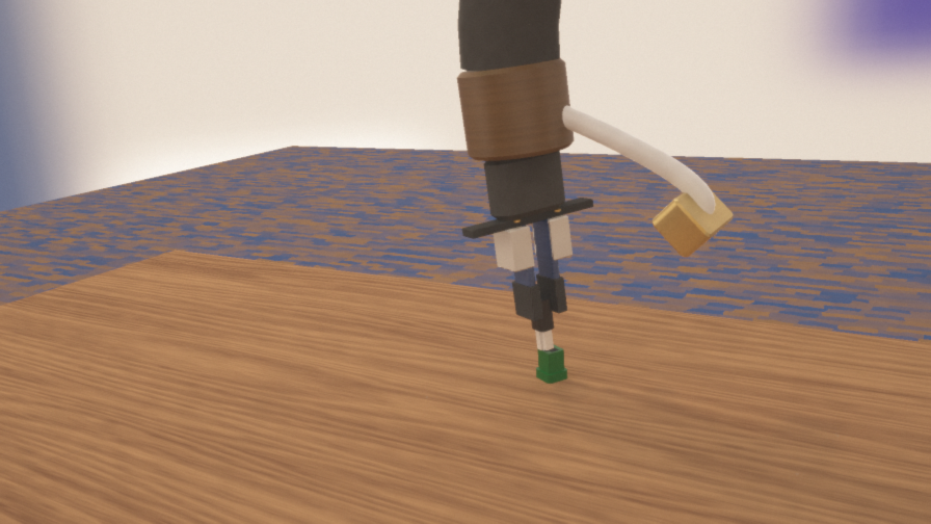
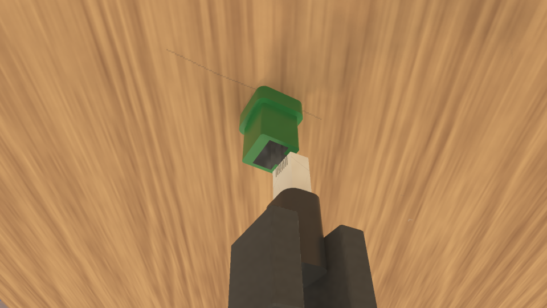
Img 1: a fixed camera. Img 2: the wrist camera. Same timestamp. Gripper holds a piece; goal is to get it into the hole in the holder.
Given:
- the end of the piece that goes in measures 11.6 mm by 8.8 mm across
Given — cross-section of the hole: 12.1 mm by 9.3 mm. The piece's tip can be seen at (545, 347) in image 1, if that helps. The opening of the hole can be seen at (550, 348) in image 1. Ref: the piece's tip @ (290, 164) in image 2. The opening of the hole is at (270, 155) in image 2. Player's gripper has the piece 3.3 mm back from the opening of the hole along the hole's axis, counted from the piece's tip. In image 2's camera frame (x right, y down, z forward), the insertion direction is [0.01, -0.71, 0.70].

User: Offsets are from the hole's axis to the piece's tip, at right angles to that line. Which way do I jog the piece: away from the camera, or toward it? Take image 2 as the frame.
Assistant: toward
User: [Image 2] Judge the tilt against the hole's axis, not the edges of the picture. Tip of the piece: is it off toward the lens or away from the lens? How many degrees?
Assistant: Toward the lens, 5°
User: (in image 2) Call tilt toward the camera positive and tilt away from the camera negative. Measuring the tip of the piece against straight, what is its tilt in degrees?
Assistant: +5°
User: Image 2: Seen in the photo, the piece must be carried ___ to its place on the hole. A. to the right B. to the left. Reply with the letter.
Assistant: B
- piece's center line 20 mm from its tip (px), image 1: (542, 322)
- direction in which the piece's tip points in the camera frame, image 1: [0.14, 0.96, 0.25]
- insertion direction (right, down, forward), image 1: [0.06, 0.96, 0.27]
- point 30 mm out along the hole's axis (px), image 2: (269, 231)
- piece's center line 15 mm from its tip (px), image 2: (292, 202)
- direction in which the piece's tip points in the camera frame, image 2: [-0.01, -0.76, 0.65]
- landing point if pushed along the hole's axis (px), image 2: (289, 157)
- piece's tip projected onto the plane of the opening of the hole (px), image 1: (545, 351)
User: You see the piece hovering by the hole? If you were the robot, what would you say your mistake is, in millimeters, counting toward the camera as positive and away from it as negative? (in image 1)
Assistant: +5.4 mm
